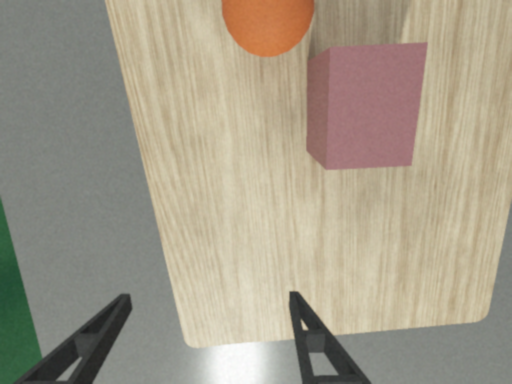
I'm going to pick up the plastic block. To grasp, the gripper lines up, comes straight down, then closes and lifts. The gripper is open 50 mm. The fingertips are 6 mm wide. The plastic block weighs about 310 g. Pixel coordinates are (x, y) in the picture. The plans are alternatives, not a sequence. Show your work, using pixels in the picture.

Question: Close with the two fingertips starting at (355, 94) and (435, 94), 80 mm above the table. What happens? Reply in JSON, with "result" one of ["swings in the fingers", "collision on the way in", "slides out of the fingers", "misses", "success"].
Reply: Way in: clear.
Between the pads: nothing. They close 6 mm short of it.
Answer: {"result": "misses"}

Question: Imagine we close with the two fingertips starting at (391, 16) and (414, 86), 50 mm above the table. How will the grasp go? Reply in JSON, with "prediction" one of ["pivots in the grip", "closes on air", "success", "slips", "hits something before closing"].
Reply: Way in: clear.
The fingers overlap it by 24 mm from their tips.
They meet a corner or a slope.
That's too steep for friction to hold.
Answer: {"prediction": "slips"}
